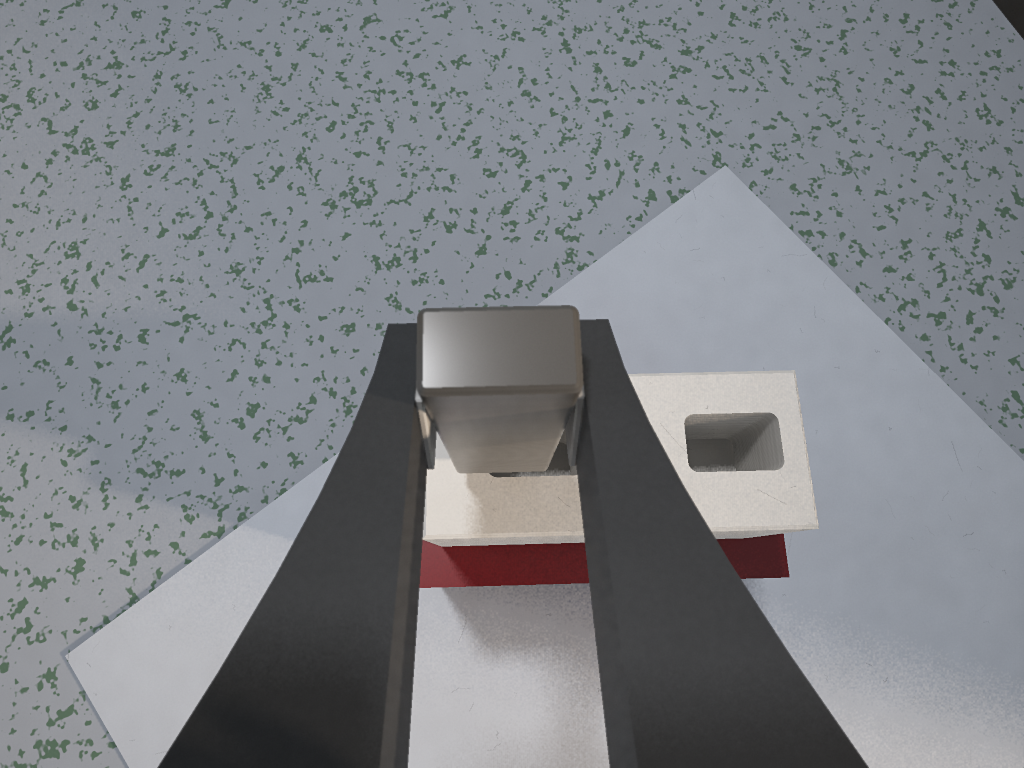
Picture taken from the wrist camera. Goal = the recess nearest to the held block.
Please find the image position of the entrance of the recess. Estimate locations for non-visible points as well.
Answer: (535, 446)
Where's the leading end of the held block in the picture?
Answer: (501, 447)
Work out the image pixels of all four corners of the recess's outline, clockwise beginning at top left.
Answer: (486, 419), (581, 416), (584, 475), (487, 477)
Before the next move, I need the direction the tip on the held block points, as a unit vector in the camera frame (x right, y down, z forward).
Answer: [-0.01, 0.27, 0.96]
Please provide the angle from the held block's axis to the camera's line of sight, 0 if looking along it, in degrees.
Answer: 10°
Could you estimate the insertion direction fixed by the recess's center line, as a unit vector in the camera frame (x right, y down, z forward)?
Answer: [-0.01, 0.27, 0.96]
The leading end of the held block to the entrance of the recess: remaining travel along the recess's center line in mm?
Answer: Can't tell exactly from nearly end-on: about 1 to 17 mm. A look from the side would settle it.
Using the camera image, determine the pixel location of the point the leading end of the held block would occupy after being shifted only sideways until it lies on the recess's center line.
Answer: (536, 440)
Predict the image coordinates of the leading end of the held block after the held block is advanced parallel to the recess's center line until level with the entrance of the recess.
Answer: (501, 453)
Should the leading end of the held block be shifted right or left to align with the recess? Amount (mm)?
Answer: right, 7.6 mm
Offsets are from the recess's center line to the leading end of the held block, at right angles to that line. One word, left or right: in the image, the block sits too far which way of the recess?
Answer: left
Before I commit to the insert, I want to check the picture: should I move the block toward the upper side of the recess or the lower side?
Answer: Move it toward the upper side in the picture.
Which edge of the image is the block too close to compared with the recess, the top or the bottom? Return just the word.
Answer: bottom
